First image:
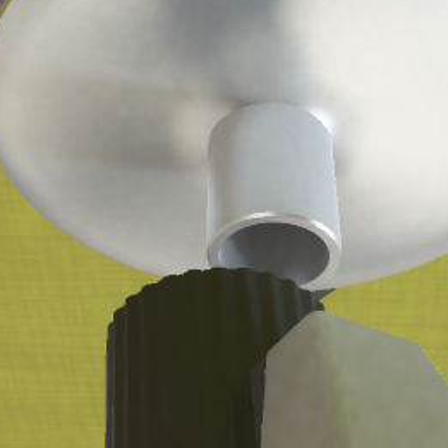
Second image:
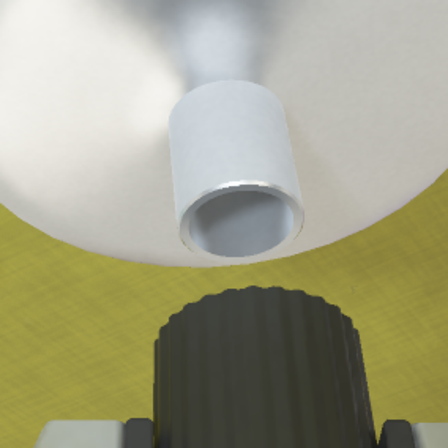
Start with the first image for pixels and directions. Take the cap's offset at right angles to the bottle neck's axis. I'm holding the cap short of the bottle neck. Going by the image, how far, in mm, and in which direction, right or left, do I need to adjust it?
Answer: 5.0 mm, right
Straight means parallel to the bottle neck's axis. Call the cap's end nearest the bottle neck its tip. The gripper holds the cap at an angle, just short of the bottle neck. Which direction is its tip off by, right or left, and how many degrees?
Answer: Left, 4 degrees
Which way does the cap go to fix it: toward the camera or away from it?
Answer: Away from the camera, 2.5 mm.
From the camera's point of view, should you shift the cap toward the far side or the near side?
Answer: The far side
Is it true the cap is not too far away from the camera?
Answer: Yes
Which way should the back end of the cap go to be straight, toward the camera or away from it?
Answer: Away from the camera, by 2°.
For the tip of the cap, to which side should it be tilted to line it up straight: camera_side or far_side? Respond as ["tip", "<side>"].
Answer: ["tip", "camera_side"]
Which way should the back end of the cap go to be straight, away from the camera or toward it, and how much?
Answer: Away from the camera, 2 degrees.
